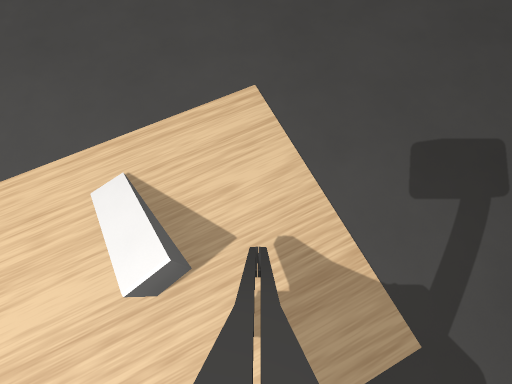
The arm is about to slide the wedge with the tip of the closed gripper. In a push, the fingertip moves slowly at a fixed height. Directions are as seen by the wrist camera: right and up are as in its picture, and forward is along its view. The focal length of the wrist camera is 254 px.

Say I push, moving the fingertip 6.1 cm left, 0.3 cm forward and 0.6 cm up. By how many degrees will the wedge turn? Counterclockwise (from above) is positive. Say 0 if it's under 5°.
-17

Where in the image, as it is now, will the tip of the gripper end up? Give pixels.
(145, 237)

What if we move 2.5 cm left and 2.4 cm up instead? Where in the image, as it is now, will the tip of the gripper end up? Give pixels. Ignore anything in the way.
(211, 205)

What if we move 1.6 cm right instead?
(287, 249)

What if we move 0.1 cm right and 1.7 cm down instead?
(259, 282)

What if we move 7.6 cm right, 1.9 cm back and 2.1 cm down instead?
(425, 306)

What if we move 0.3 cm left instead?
(252, 249)
